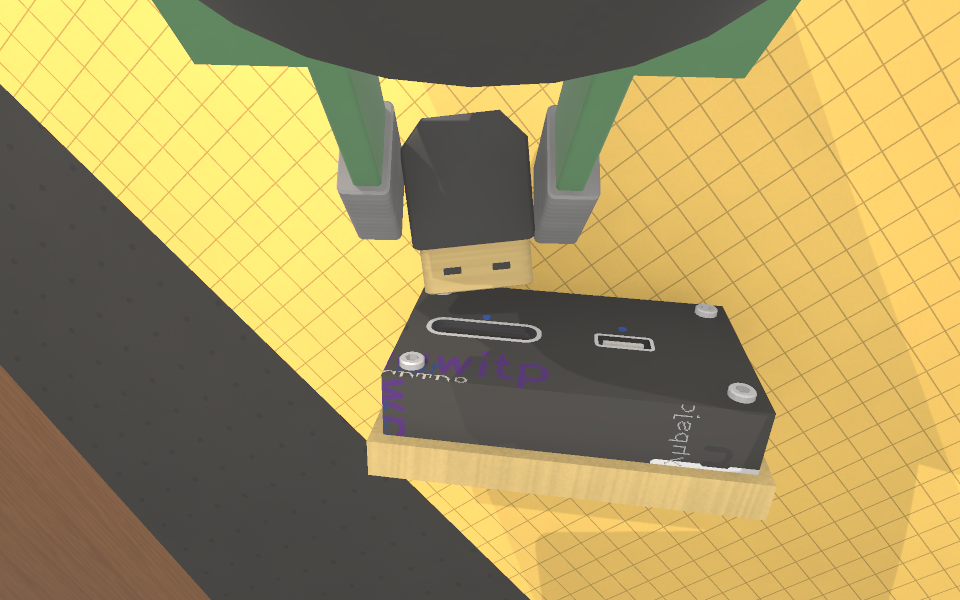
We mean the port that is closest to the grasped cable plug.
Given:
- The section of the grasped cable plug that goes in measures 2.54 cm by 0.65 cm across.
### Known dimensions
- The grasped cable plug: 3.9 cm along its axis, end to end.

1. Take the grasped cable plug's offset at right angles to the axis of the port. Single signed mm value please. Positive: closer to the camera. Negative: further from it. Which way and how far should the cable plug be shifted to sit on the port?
-1
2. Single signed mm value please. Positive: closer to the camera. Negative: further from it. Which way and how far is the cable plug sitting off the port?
1
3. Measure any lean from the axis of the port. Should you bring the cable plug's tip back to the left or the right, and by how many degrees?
The left, 8°
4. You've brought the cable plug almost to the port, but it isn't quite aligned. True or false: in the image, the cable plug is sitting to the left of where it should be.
True
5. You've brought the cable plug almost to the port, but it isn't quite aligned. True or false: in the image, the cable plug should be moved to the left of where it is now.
False
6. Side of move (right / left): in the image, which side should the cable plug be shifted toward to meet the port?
Right
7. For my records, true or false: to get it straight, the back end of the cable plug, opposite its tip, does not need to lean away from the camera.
True
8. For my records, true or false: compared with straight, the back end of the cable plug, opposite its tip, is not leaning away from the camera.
False
